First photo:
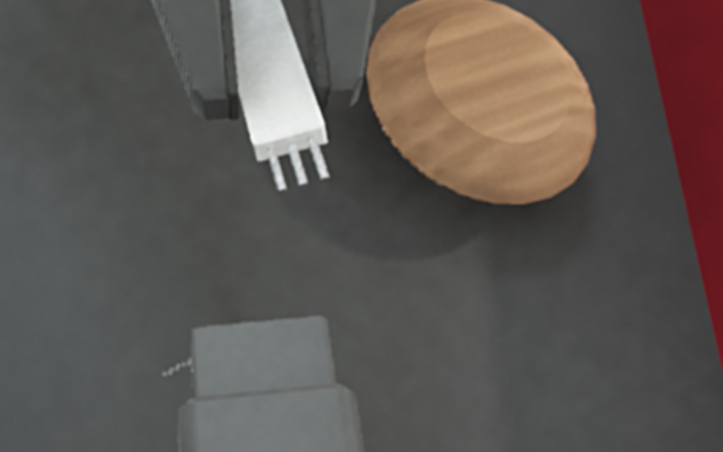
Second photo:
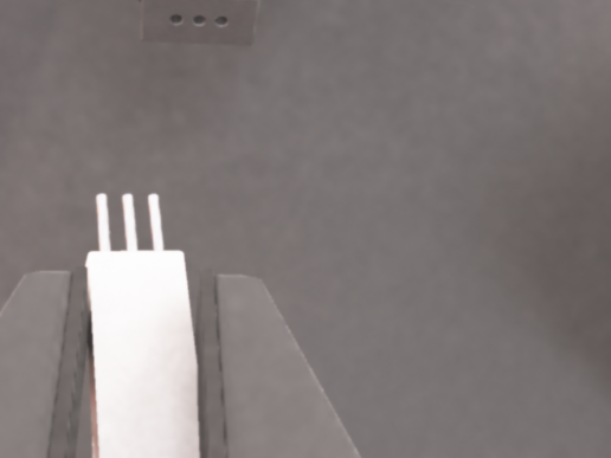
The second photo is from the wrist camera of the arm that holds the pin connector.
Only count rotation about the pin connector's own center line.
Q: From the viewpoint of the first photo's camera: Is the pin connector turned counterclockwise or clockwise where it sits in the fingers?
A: counterclockwise

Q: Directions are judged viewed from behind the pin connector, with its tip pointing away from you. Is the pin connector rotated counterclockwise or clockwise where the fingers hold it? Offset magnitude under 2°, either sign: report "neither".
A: clockwise

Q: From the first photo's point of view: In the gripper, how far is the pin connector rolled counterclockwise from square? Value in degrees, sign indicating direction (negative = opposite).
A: 8.8
